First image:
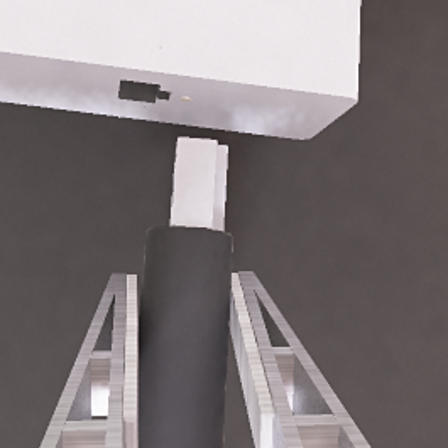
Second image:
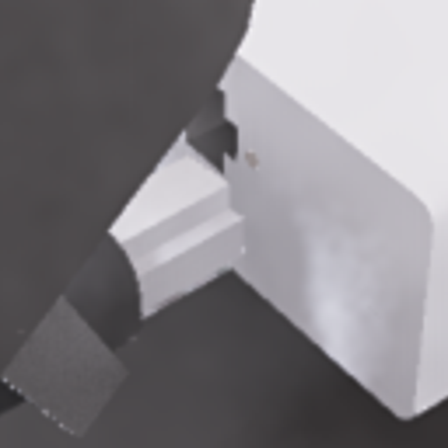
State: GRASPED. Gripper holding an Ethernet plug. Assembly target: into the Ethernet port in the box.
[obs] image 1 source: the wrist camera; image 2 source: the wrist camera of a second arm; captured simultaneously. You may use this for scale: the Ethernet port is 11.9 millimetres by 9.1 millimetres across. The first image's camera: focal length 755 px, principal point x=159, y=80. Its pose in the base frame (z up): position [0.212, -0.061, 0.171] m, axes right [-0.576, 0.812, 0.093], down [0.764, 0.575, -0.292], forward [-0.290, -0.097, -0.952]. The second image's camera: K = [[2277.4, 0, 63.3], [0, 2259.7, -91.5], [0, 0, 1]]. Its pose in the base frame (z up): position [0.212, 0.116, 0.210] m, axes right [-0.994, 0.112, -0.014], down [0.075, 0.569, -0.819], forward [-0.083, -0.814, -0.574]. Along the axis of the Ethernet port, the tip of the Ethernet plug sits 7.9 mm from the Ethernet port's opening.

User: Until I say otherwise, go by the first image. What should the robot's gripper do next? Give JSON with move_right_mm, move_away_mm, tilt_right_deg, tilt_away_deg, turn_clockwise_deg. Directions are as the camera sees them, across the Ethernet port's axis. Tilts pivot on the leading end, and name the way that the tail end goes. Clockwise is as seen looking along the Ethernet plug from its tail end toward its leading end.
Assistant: {"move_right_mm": -10.9, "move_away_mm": -2.3, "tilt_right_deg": -2, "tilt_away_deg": 0, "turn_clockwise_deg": 4}
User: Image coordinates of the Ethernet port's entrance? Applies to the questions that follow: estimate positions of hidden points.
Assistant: x=138, y=92
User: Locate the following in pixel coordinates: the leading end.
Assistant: x=195, y=145
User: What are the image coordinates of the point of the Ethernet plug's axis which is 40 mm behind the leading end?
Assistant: x=179, y=390
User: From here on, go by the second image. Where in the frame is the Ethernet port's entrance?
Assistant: x=205, y=118
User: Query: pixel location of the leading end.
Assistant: x=211, y=211
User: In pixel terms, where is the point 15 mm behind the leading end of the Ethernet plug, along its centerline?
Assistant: x=101, y=271
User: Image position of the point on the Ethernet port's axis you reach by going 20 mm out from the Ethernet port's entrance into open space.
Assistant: x=59, y=190
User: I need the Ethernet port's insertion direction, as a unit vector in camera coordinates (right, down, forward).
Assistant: [0.81, -0.34, 0.47]
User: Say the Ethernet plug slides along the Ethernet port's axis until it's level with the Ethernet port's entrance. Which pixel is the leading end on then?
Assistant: x=268, y=181
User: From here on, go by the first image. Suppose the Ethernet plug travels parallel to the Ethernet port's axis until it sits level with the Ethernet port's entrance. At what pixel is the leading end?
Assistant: x=199, y=102
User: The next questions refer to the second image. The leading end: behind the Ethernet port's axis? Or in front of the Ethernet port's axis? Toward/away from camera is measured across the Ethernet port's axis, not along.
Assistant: in front
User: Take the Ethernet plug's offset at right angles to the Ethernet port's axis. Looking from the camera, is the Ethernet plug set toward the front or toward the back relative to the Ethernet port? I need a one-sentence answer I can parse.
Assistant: It is set toward the front.
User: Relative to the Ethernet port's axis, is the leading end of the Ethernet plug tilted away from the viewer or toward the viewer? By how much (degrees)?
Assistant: away, 1.1°
